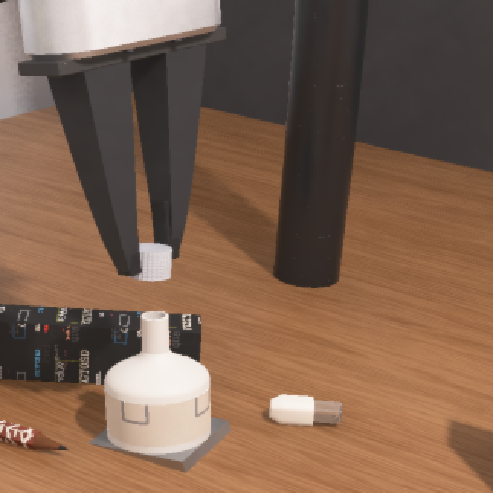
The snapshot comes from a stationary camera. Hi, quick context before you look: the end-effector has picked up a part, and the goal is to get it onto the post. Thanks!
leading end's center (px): [149, 275]
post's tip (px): [154, 315]
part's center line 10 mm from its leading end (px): [150, 255]
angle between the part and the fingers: 8 degrees
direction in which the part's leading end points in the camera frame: [-0.05, 0.93, 0.36]
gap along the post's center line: 21 mm
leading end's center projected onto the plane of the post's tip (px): [151, 315]
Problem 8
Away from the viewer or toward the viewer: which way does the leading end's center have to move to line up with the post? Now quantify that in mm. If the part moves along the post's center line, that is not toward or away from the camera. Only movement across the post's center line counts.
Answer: Unclear from this view: somewhere between 5 mm toward and 5 mm away. A closer look or another angle would help.
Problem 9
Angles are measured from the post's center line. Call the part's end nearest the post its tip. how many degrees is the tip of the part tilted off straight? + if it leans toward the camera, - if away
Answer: +4°
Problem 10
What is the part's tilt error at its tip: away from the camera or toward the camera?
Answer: The tip is off by 4° toward the camera.
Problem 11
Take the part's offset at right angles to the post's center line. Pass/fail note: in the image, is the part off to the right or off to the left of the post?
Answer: Off to the left
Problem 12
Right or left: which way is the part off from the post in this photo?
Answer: It's off to the left.
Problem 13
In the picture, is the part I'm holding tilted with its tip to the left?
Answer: Yes
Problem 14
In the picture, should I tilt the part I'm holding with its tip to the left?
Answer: No
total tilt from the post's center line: 6 degrees
